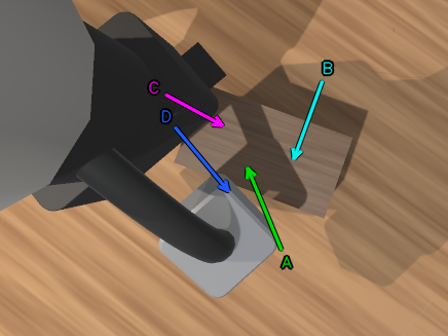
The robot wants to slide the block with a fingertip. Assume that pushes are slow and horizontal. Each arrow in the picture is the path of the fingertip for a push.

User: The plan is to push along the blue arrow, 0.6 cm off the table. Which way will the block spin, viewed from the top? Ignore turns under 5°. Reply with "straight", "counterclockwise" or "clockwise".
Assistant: counterclockwise

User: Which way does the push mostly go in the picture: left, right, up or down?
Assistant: down

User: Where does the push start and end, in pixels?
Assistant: From (175, 127) to (227, 190)
